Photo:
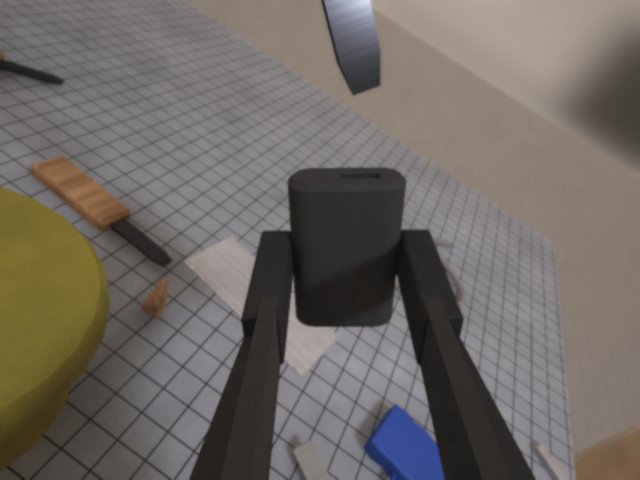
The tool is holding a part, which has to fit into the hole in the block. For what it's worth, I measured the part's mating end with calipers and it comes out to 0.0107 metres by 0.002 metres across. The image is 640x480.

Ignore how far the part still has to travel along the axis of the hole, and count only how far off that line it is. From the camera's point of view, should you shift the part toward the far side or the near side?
The far side
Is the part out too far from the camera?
No
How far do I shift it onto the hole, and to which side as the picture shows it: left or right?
0.7 mm to the left
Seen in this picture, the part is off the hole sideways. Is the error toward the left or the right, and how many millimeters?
Toward the right, 0.7 mm
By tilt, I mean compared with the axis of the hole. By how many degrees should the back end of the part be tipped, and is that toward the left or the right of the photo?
16°, toward the right.
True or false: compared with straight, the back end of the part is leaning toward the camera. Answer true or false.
false
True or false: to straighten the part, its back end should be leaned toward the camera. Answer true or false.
true
